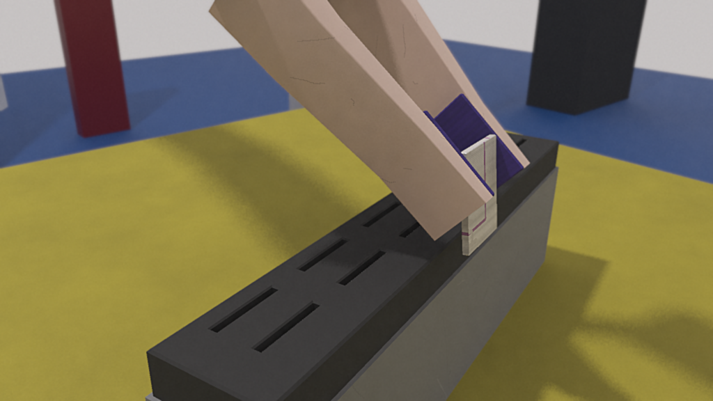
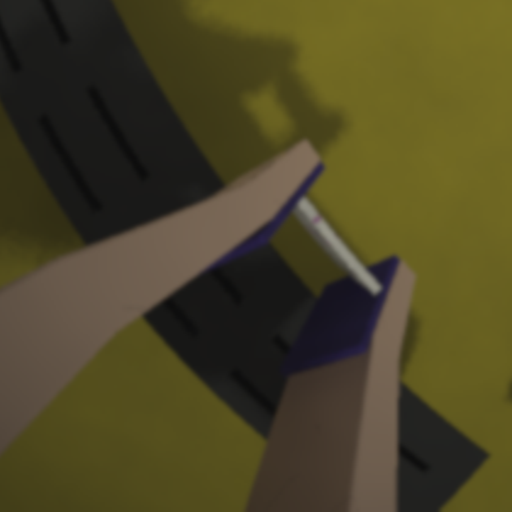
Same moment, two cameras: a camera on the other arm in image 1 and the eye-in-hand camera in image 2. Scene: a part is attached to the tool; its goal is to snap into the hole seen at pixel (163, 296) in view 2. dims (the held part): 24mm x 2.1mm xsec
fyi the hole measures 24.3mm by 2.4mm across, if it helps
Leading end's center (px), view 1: x=480, y=241
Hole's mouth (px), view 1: x=382, y=213
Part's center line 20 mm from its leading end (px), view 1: x=479, y=181
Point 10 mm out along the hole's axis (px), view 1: x=382, y=188
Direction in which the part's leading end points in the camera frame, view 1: [0.08, 0.95, 0.31]
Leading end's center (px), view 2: x=309, y=225
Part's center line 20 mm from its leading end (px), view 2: x=326, y=238
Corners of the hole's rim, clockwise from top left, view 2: x=126, y=257, x=134, y=251, x=201, y=333, x=194, y=338
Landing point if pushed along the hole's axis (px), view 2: x=305, y=224
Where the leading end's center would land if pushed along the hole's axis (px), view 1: x=479, y=250

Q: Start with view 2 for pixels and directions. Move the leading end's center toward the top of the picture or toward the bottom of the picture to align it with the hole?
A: Down

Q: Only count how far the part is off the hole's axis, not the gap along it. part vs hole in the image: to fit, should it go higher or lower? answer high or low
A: low

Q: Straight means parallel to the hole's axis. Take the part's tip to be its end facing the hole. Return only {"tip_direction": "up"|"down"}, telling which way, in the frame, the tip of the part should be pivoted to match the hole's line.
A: {"tip_direction": "down"}

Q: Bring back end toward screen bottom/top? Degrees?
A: Toward screen top, 4°

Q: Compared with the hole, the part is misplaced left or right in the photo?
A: Right

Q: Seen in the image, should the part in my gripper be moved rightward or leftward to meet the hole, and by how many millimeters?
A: Leftward, 34 mm

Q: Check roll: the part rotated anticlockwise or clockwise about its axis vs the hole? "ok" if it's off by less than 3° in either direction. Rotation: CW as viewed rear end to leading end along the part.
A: ok

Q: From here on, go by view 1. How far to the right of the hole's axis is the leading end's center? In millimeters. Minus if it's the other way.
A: +34

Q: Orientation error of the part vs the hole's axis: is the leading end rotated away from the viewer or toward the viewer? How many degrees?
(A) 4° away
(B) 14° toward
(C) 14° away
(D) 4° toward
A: D

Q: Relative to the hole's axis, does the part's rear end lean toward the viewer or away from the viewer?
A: Away
